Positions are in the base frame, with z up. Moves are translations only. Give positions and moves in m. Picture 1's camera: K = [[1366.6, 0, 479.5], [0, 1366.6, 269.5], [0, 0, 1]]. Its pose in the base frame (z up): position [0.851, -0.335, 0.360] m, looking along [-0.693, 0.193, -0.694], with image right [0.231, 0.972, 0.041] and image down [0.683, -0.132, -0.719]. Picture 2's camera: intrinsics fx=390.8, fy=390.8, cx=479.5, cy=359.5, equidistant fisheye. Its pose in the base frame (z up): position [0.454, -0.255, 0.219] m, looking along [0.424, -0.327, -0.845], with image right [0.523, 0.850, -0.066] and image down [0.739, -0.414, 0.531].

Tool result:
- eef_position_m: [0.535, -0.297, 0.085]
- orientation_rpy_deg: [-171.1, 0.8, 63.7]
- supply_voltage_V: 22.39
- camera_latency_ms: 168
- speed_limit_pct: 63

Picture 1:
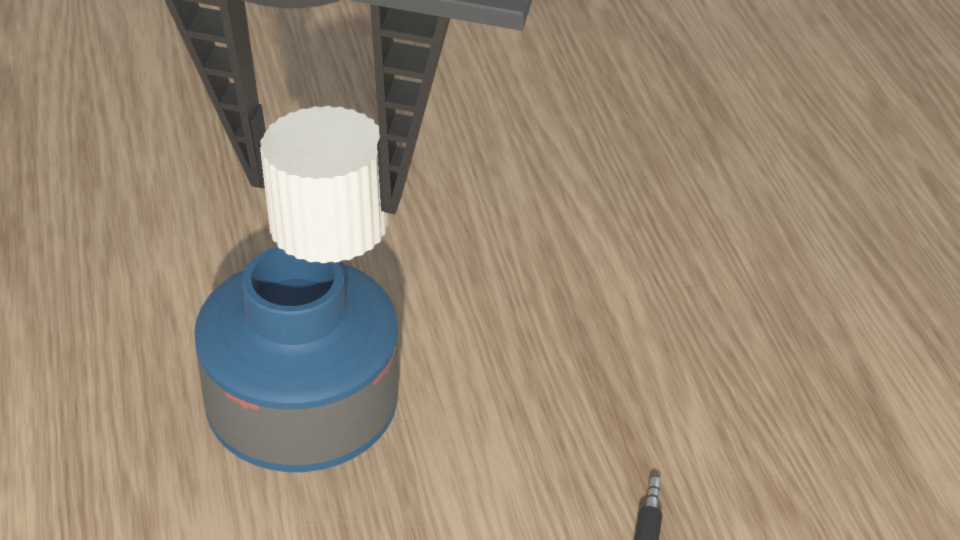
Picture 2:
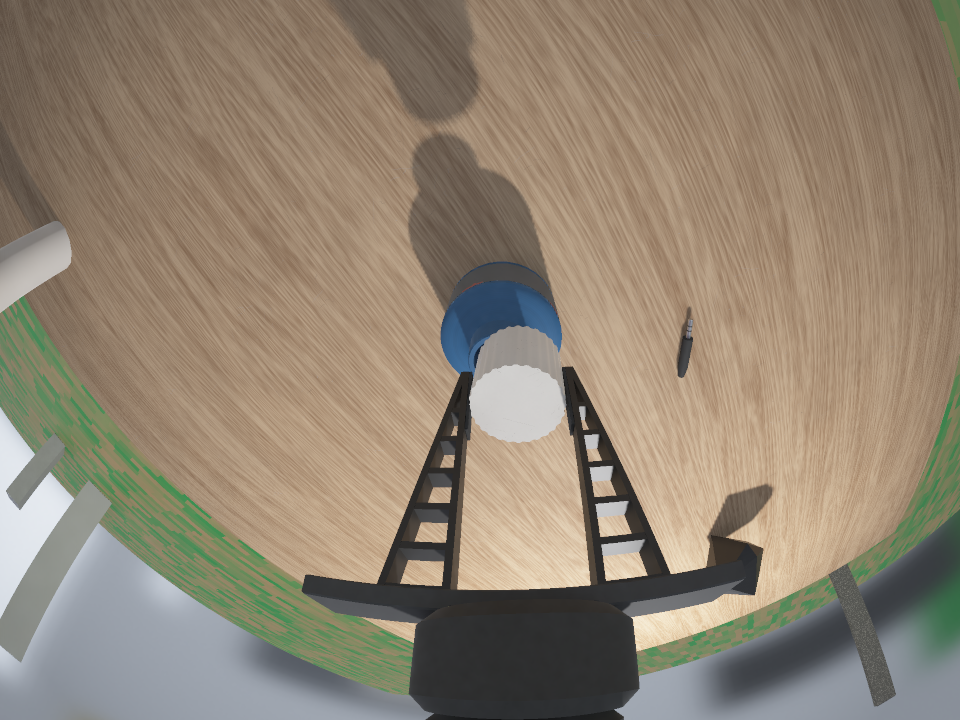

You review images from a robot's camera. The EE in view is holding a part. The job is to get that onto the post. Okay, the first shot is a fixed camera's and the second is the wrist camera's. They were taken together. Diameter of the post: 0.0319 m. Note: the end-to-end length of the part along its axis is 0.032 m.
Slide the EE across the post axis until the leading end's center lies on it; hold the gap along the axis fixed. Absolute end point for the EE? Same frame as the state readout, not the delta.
[0.539, -0.310, 0.085]
